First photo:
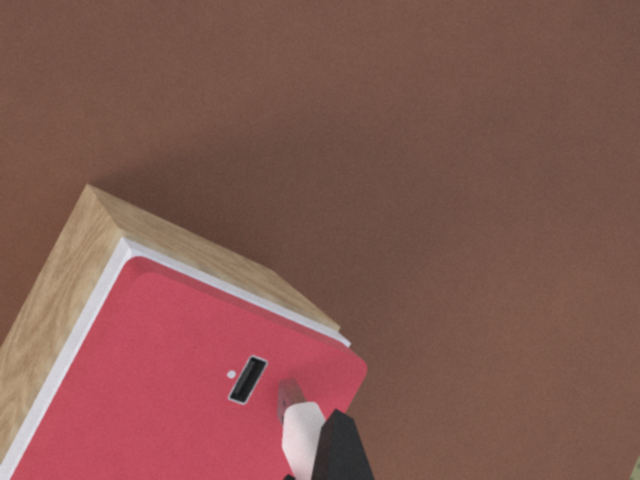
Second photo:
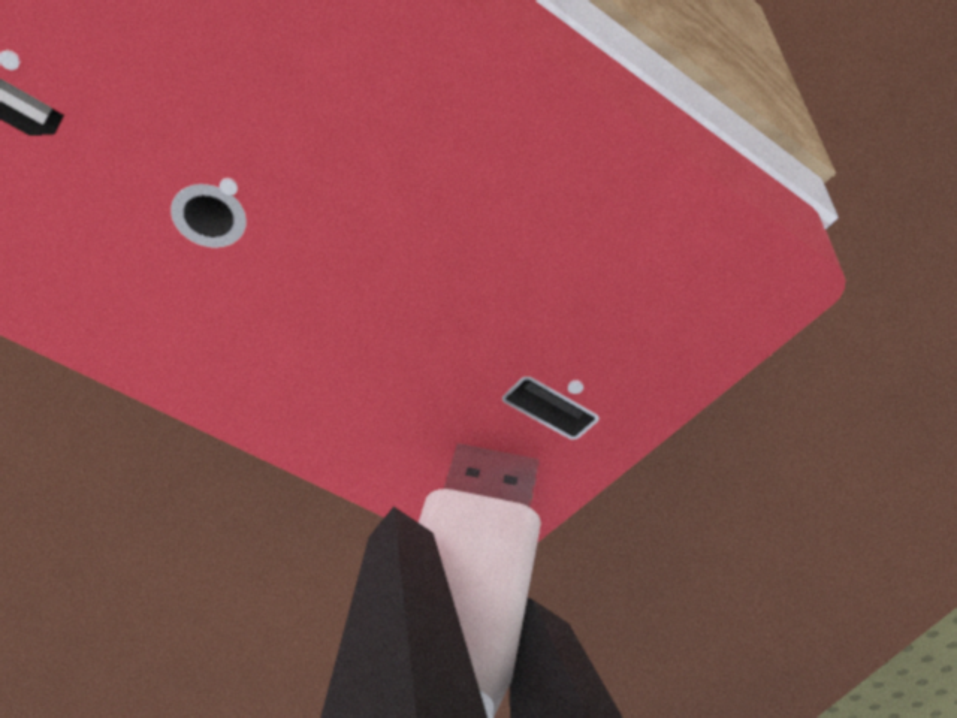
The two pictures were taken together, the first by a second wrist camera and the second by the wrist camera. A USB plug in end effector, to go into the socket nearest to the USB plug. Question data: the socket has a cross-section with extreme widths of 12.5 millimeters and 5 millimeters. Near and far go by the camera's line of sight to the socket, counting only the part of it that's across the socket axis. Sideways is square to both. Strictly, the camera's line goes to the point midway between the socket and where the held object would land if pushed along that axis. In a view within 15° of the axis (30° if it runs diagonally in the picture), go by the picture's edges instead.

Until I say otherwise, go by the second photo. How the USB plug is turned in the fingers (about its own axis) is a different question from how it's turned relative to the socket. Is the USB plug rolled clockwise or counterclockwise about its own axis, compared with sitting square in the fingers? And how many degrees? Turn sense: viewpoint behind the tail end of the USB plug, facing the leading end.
counterclockwise, 30.9°
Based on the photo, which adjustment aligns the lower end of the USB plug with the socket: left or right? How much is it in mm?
right, 7.7 mm
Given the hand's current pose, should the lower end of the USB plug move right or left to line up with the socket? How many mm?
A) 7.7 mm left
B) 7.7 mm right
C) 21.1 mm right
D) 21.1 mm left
B
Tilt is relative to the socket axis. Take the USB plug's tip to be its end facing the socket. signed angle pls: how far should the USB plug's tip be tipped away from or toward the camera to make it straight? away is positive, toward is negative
-6.6°
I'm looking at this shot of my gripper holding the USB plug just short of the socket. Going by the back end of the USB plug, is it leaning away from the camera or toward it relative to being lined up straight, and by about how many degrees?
Toward the camera, 6.6°
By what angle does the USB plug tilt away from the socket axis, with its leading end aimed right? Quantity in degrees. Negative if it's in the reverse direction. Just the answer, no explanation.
8.8
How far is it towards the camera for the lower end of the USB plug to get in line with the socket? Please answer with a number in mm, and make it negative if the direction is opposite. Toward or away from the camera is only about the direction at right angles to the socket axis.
9.2
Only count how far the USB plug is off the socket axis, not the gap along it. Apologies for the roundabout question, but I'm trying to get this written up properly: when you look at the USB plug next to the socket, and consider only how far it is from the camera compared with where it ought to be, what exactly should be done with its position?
Move it closer to the camera
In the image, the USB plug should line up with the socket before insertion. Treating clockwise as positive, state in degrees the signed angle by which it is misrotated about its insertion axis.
-30.9°
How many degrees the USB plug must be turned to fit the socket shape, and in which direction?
30.9° clockwise
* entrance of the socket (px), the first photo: (248, 379)
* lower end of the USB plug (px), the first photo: (285, 396)
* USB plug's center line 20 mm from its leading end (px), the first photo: (309, 447)
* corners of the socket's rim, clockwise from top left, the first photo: (251, 356), (267, 362), (244, 403), (228, 397)
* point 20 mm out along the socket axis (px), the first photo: (276, 417)
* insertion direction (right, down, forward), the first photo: [-0.42, -0.28, 0.86]
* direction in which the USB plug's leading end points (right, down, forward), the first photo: [-0.33, -0.45, 0.83]
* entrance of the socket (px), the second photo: (550, 408)
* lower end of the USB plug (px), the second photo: (496, 461)
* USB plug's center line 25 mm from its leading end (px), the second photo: (463, 591)
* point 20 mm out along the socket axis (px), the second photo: (556, 520)
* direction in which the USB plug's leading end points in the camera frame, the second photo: [0.19, -0.57, 0.80]
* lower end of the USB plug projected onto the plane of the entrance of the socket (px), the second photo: (496, 455)
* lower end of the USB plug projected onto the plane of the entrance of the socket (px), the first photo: (283, 394)
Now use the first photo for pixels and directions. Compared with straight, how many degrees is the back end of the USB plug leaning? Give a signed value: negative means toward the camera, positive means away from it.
+5.3°
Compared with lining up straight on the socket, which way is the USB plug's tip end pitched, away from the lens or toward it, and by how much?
Toward the lens, 5.3°
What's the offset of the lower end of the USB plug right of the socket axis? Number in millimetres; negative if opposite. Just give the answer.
5.0
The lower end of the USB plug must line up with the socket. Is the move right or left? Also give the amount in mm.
left, 5.0 mm
